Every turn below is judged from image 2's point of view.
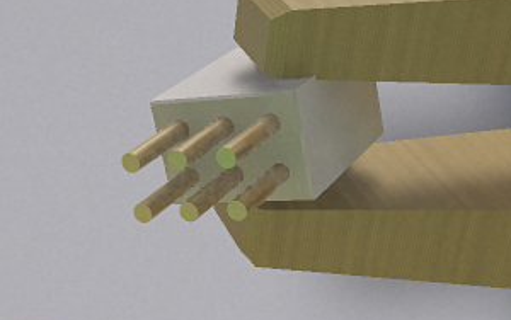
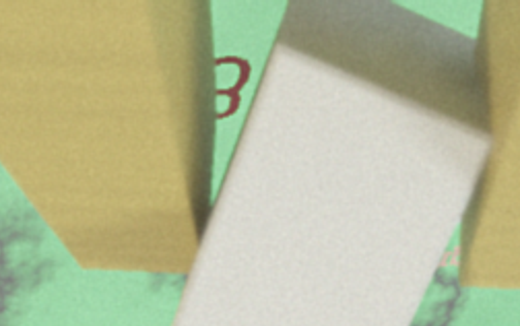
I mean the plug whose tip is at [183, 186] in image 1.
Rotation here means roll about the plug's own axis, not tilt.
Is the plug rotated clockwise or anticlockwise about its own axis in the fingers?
clockwise

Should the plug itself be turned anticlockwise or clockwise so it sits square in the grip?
anticlockwise

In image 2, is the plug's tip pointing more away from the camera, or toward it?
away
